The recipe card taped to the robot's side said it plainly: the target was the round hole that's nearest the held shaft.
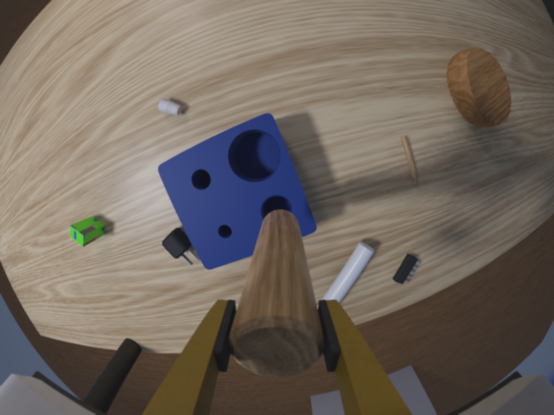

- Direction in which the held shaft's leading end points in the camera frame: [0.03, -0.22, 0.97]
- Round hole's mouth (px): (277, 211)
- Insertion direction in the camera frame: [0.01, -0.24, 0.97]
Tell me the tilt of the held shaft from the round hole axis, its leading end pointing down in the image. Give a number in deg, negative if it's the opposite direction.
1
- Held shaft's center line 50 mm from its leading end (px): (279, 256)
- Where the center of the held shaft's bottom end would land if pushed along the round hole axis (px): (280, 212)
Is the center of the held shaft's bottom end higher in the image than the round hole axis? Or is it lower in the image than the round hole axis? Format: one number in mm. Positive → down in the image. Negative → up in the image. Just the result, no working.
1
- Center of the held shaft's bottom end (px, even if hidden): (280, 226)
